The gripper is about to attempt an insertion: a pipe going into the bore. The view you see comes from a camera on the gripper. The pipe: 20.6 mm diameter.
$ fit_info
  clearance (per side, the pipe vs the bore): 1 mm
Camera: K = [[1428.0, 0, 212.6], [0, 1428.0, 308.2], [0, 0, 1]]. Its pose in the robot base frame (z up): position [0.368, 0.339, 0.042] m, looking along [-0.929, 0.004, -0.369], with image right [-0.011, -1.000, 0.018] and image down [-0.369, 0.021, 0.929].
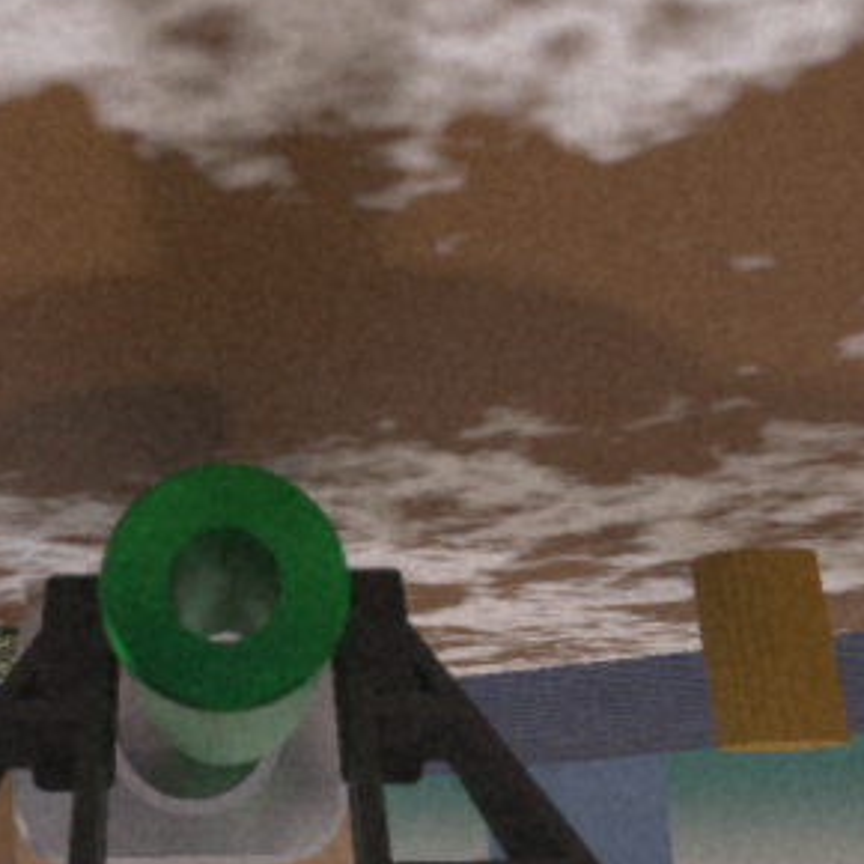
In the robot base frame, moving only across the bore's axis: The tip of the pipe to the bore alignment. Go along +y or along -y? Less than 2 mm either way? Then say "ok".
+y
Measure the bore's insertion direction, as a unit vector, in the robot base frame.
[-1.00, 0.00, 0.00]
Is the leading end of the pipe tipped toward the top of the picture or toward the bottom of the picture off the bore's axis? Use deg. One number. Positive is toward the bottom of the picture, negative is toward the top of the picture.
0
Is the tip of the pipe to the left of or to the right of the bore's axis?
Right
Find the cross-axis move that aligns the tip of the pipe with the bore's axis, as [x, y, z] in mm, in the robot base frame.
[0.0, 4.7, 1.0]
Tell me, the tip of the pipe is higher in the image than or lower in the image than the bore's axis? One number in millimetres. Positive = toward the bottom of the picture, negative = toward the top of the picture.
-1
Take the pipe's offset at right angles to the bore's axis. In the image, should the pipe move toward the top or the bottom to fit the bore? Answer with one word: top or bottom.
bottom
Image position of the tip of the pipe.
(225, 673)
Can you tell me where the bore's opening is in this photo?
(193, 716)
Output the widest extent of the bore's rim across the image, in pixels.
163 px
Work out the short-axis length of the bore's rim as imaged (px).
156 px
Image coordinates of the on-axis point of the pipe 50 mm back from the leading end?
(224, 597)
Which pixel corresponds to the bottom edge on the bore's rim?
(193, 799)
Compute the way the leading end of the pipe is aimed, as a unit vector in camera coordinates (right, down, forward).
[0.01, 0.37, 0.93]
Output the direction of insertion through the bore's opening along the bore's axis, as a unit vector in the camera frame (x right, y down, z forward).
[0.01, 0.37, 0.93]
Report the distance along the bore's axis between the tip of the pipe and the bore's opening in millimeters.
Can't tell exactly from nearly end-on: about 31 to 53 mm. A side view would help.
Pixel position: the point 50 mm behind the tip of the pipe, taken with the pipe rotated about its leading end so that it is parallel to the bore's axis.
(224, 597)
